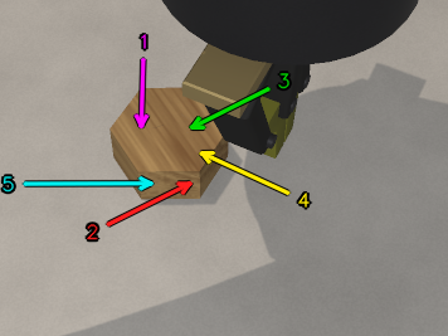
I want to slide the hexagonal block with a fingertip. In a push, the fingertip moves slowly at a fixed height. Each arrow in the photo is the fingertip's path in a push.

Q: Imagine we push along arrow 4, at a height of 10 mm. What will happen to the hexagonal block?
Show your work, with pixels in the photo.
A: The push goes from (287, 192) to (202, 153).
In the photo, it goes mostly left.
The center of mass is at (170, 142). Projected to the push's height, it's at (169, 138).
The push's line passes through the center of mass.
Pushing left, through the center of mass, slides it with almost no turn.
Answer: It slides along with almost no turn.
